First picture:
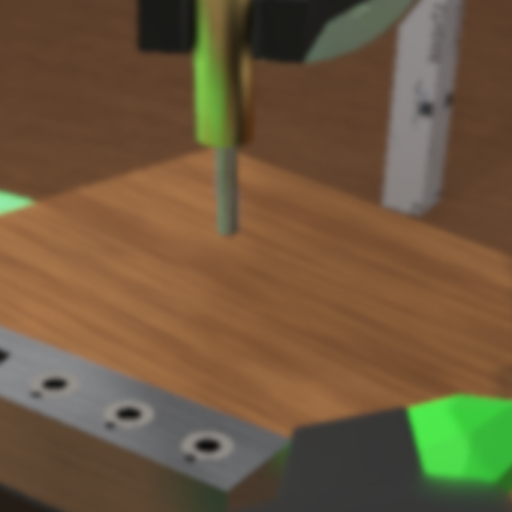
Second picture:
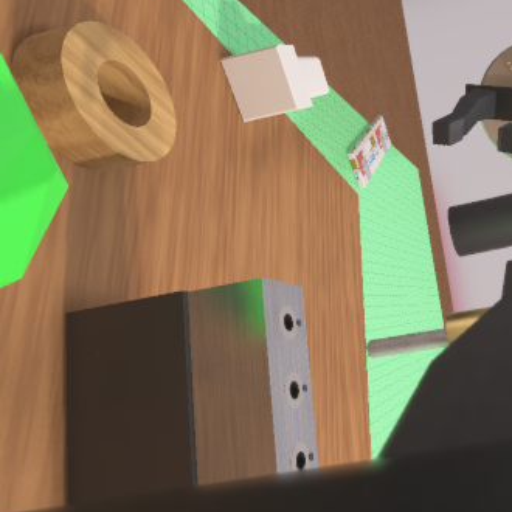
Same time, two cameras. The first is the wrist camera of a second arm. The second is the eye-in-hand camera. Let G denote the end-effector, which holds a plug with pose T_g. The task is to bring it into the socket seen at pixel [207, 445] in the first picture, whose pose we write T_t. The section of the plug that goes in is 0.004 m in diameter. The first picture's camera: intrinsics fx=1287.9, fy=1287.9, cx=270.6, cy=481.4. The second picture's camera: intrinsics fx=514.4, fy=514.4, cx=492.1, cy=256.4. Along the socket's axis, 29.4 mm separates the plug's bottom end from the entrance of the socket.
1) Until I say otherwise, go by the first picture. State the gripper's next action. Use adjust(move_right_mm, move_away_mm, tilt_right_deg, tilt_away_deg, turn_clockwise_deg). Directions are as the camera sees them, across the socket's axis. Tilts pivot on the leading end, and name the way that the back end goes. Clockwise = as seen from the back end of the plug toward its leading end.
adjust(-2.8, -24.6, 2, 2, 0)
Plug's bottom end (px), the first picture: (228, 233)
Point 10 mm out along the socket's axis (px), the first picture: (208, 396)
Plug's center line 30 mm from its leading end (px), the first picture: (225, 66)
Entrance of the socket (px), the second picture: (288, 322)
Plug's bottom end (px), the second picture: (368, 349)
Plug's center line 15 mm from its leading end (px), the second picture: (437, 338)
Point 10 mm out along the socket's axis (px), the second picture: (323, 315)
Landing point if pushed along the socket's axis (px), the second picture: (241, 371)
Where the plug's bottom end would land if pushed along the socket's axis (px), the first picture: (224, 377)
